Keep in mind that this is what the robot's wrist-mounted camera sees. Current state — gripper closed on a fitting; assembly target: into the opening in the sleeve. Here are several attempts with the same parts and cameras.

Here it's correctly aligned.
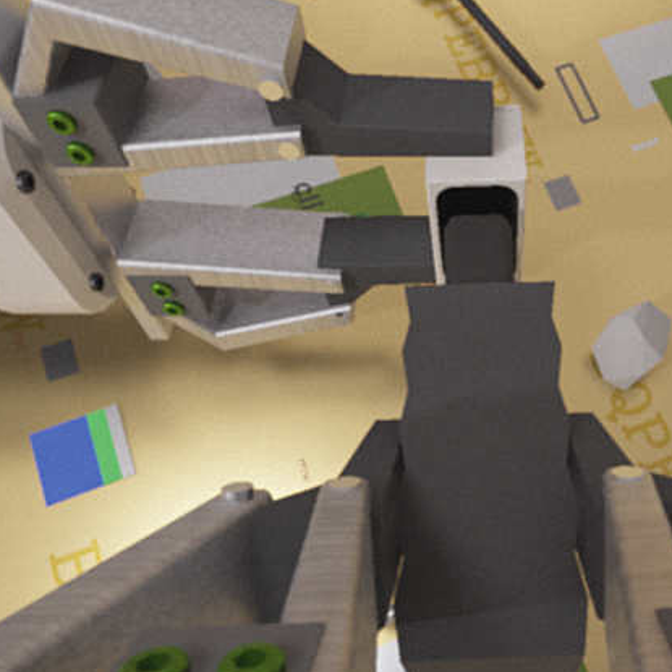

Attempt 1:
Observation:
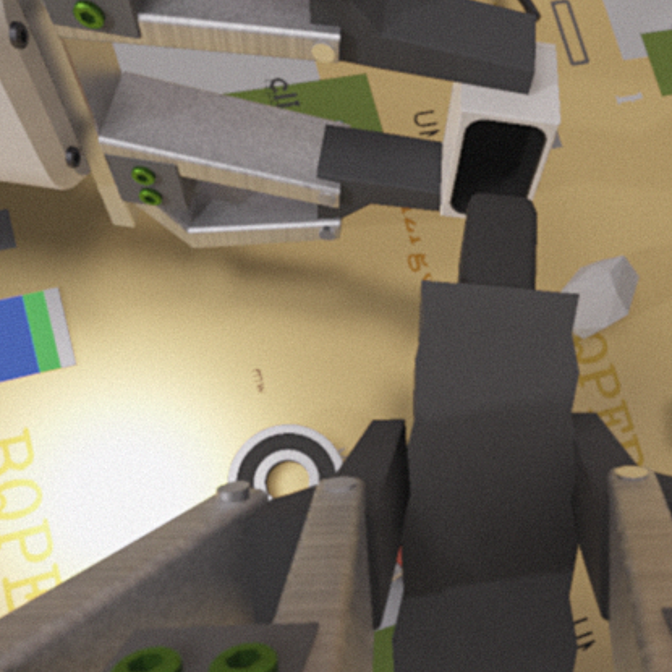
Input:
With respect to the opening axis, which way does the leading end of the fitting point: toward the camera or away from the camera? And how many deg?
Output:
Toward, 8°
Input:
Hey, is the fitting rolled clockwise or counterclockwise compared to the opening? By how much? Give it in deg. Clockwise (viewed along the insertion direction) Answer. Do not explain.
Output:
Counterclockwise, 4°
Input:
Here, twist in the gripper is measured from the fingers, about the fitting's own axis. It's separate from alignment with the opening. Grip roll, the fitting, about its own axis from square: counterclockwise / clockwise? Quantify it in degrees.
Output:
Clockwise, 6°
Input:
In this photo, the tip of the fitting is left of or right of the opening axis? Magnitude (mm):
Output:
Right, 0.1 mm
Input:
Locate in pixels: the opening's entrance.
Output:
[495, 173]
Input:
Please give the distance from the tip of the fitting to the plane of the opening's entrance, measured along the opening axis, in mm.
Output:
19.2 mm
